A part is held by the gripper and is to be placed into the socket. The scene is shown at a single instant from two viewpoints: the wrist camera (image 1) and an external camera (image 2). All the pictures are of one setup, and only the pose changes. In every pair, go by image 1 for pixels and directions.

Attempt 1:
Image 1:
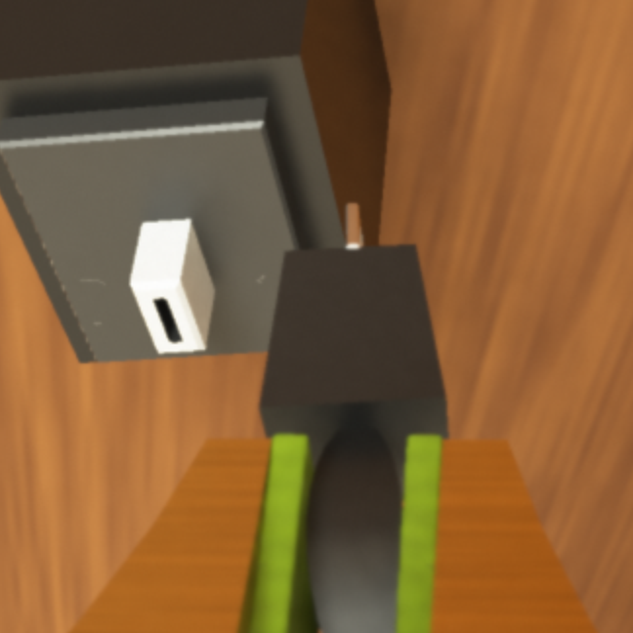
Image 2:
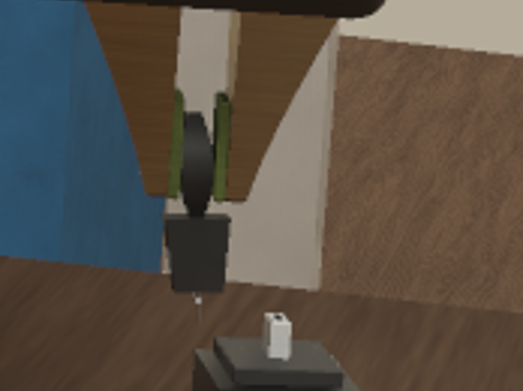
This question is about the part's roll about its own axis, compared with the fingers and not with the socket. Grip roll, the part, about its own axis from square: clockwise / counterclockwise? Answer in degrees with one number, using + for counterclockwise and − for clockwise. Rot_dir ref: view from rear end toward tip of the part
0
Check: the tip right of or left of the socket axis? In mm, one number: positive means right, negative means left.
12.1
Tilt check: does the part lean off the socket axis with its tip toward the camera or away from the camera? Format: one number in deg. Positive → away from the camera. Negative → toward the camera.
-6
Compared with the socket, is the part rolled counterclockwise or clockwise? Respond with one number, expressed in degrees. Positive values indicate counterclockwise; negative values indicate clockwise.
-5

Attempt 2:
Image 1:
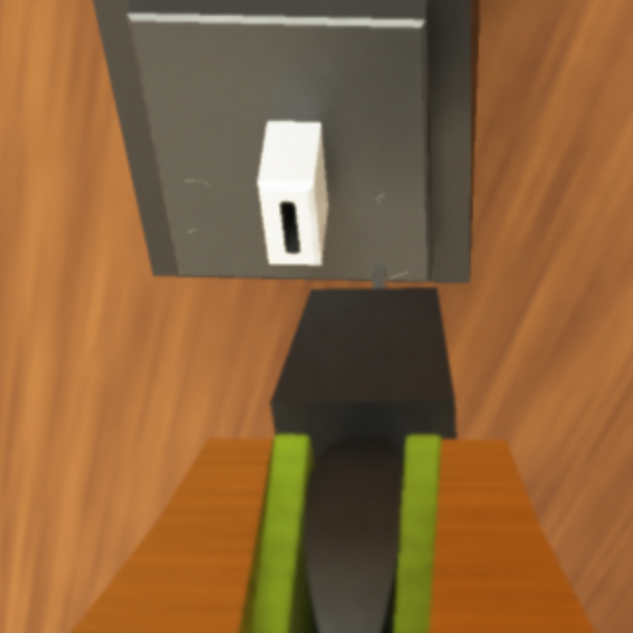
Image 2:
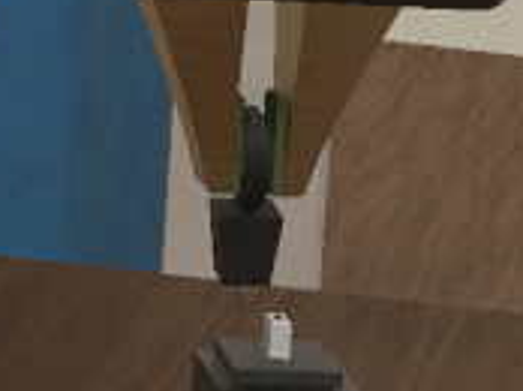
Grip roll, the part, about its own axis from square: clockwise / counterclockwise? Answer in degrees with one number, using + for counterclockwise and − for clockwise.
0
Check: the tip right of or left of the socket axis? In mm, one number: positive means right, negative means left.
6.8
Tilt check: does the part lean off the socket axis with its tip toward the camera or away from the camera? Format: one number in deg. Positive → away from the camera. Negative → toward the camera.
6
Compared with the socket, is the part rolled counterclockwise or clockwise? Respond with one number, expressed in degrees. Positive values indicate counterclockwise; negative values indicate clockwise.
2

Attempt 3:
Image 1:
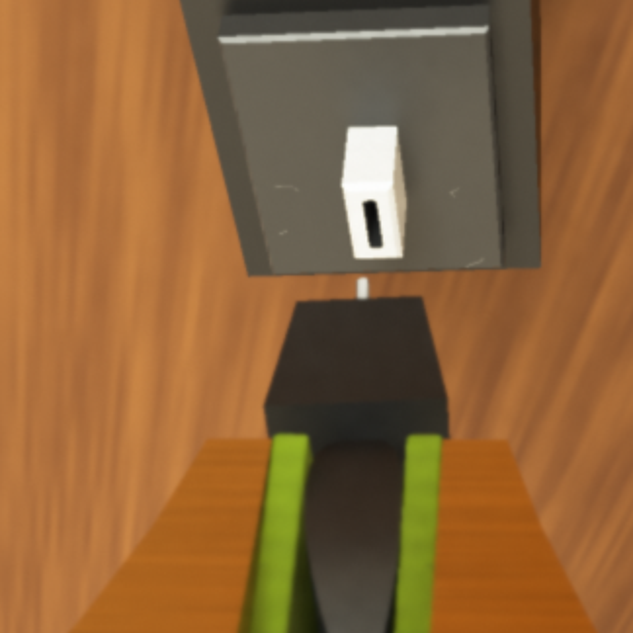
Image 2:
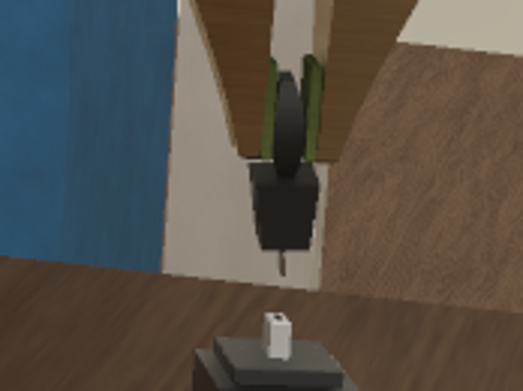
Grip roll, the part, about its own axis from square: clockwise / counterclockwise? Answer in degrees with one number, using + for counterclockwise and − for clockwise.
0
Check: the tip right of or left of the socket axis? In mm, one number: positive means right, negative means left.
-0.1
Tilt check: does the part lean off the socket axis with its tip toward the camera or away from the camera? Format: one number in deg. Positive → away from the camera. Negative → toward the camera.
10
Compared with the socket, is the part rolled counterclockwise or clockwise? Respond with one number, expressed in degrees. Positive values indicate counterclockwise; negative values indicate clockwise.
-3

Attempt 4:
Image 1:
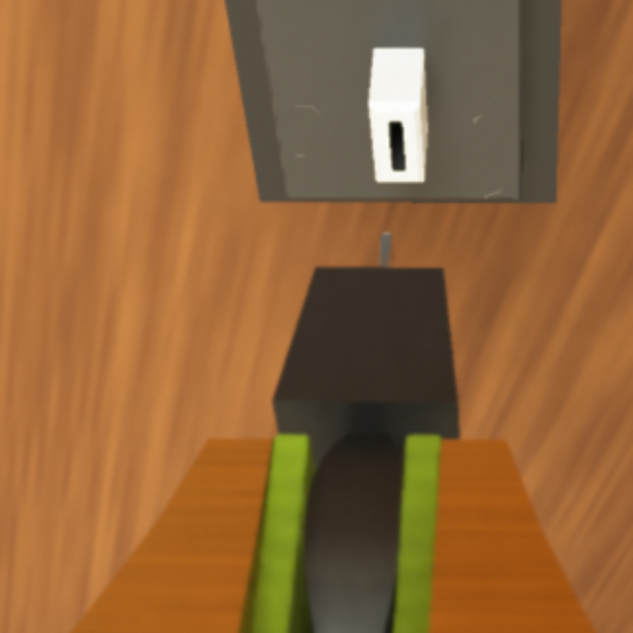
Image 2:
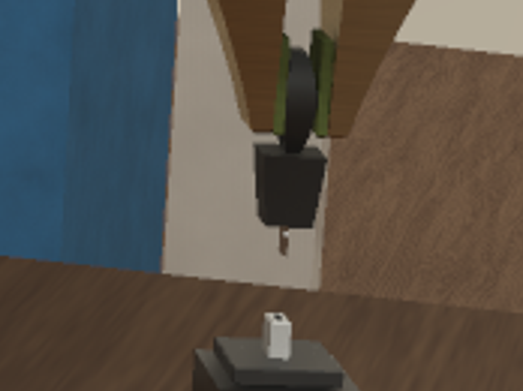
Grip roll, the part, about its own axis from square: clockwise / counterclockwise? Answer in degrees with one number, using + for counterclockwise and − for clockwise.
0
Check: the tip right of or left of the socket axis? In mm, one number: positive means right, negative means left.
0.0
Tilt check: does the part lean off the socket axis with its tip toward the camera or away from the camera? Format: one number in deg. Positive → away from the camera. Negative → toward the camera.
0
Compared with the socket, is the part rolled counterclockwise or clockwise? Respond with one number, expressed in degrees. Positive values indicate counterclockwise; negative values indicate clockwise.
0

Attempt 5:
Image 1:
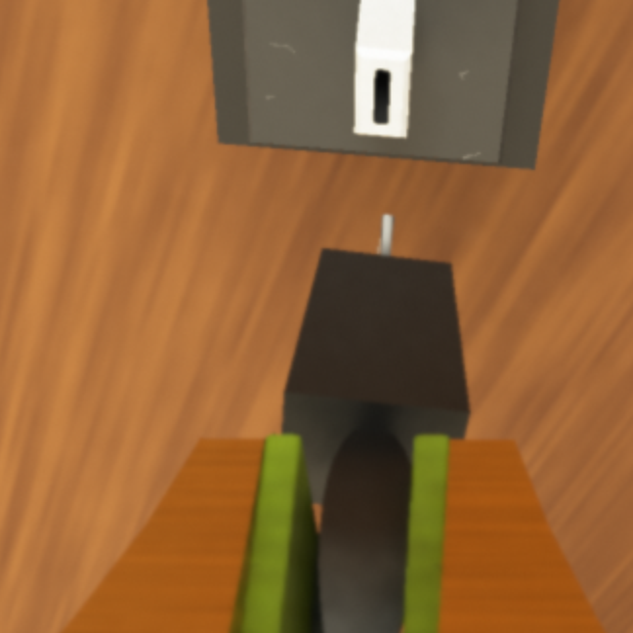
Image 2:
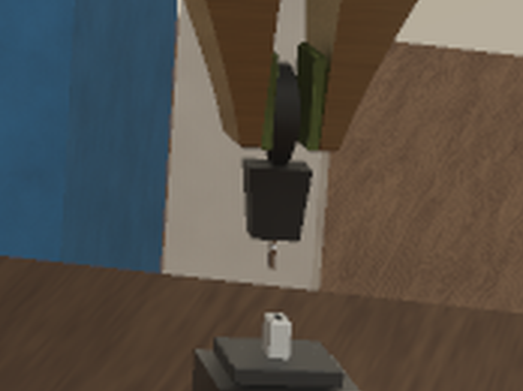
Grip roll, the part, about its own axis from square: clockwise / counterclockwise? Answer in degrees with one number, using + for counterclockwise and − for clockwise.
-9
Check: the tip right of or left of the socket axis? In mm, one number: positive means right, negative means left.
1.1
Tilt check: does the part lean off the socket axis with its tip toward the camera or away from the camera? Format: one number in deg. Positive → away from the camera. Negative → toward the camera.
-3
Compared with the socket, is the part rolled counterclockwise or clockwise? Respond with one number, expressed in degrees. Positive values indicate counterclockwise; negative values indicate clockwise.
-3

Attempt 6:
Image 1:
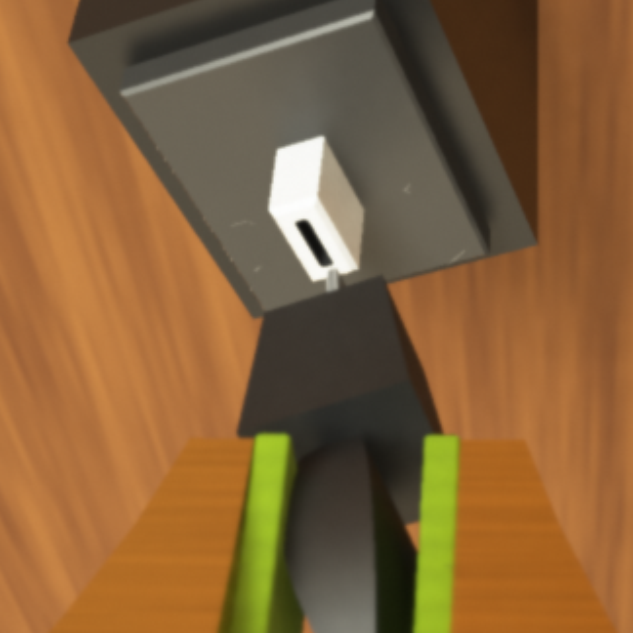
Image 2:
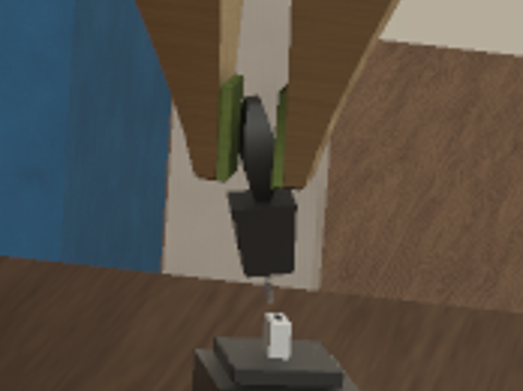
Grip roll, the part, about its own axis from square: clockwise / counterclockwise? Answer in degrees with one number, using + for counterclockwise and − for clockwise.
16
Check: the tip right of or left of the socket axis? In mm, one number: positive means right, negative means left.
2.4
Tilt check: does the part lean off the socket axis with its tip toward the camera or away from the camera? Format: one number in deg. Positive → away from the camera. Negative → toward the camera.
8
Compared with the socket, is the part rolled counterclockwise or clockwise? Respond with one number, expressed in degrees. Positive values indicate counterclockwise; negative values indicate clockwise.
-4
